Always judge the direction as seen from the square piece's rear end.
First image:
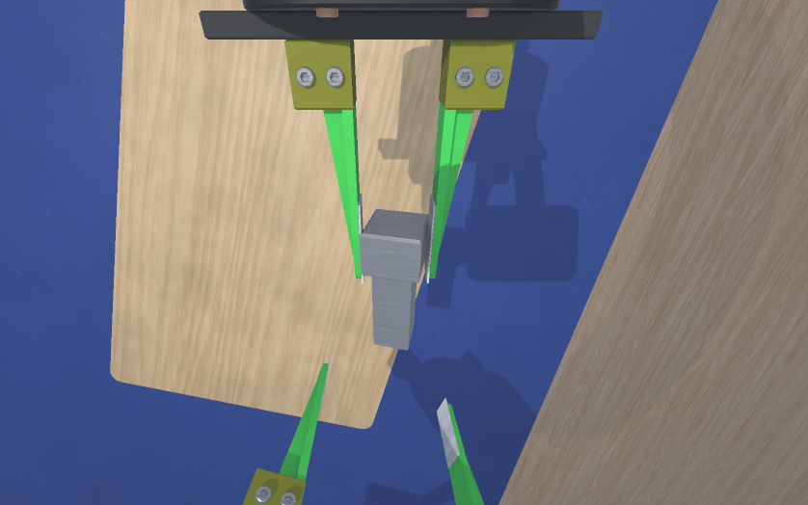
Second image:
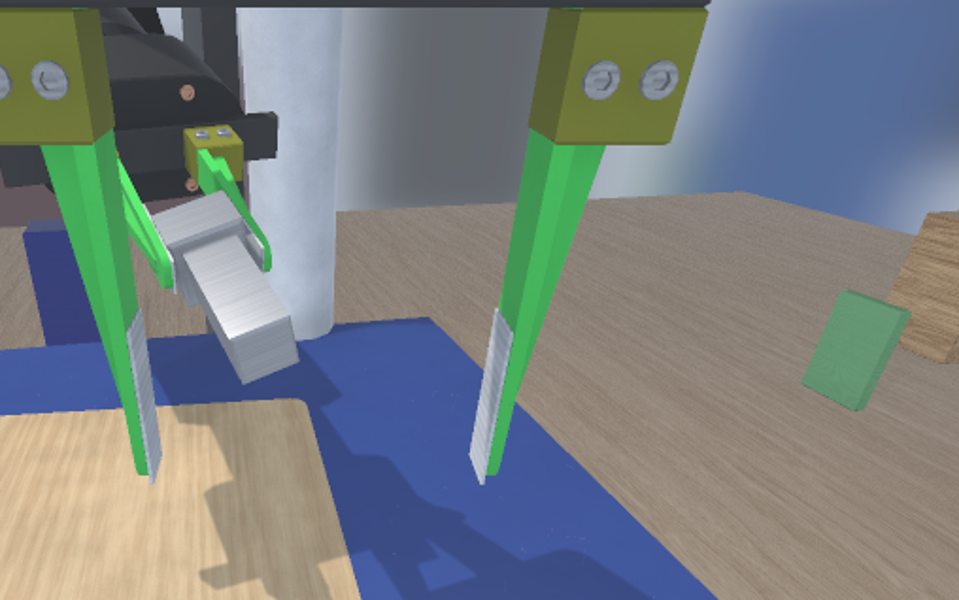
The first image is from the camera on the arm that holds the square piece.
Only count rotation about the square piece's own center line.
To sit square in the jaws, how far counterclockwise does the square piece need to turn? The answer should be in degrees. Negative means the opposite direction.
13

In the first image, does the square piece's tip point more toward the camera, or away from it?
Away
